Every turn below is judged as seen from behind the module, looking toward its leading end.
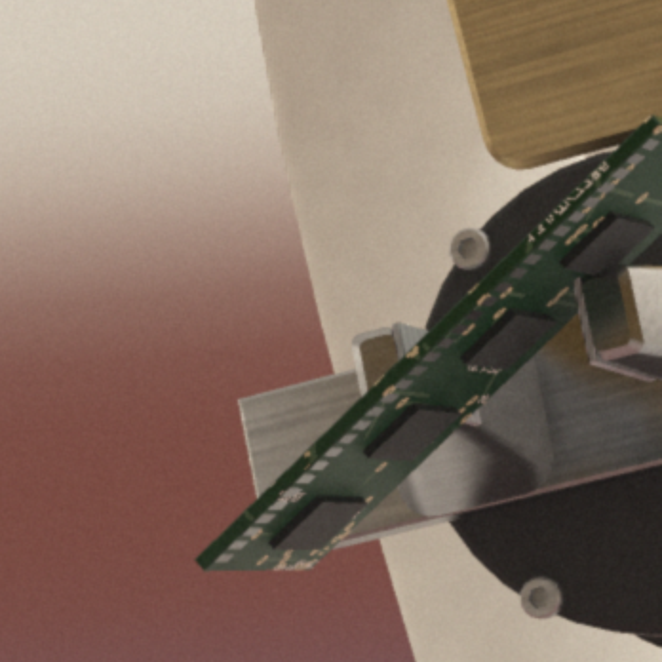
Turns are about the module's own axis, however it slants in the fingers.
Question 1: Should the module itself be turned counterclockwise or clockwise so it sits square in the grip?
counterclockwise

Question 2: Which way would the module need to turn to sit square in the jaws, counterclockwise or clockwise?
counterclockwise

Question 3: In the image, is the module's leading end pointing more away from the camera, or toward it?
toward
